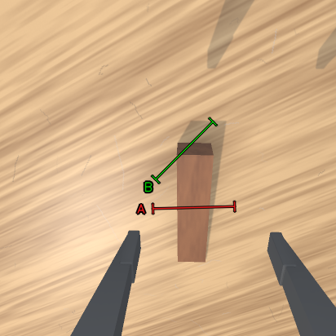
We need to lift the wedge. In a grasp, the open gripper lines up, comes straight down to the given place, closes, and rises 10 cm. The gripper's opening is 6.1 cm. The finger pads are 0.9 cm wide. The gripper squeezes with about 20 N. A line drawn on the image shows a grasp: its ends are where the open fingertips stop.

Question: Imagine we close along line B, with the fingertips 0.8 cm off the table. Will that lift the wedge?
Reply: No.
